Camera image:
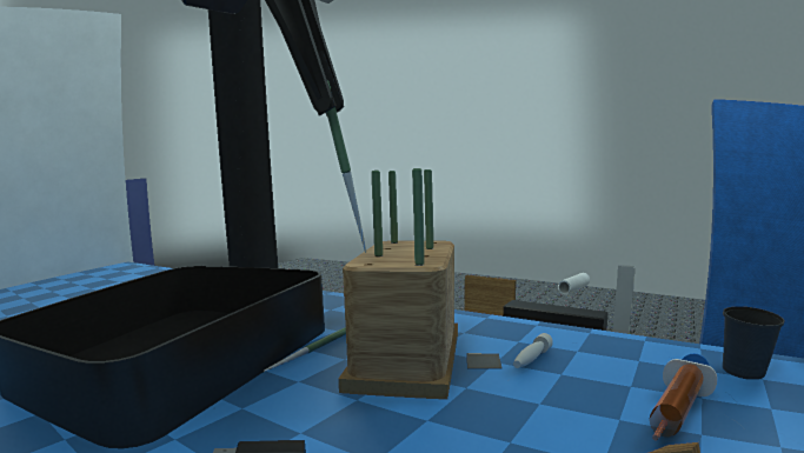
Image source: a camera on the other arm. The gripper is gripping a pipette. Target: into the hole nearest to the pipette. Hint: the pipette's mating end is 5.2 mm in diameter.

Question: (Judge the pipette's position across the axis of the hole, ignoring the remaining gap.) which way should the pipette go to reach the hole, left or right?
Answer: right
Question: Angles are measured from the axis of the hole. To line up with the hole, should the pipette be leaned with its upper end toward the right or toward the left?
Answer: Its upper end should be leaned toward the right.
